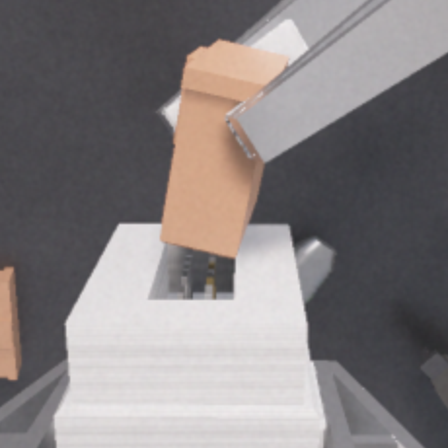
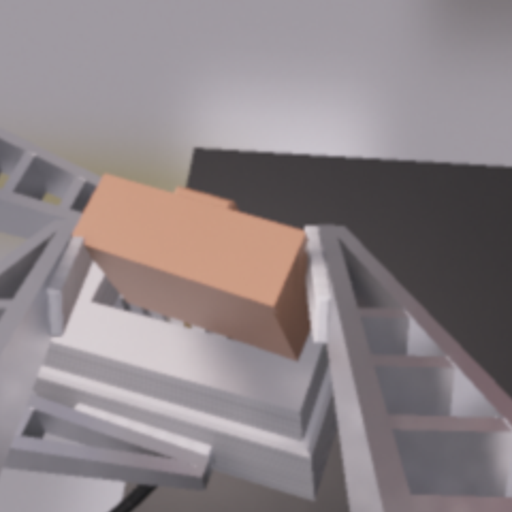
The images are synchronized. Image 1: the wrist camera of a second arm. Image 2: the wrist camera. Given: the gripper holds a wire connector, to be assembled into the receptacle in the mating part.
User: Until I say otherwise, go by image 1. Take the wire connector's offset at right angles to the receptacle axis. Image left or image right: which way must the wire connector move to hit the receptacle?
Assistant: Image left
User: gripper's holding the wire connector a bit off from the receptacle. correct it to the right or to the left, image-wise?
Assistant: to the left
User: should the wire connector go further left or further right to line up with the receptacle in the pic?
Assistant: further left
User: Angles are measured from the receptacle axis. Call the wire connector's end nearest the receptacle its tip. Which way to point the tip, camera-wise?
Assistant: Toward the camera.
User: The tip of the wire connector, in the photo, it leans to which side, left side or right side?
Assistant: left
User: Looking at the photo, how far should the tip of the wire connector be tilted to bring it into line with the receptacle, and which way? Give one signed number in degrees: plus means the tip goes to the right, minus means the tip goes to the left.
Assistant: 11°
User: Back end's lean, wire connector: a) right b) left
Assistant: a
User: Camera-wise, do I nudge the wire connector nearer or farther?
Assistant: nearer
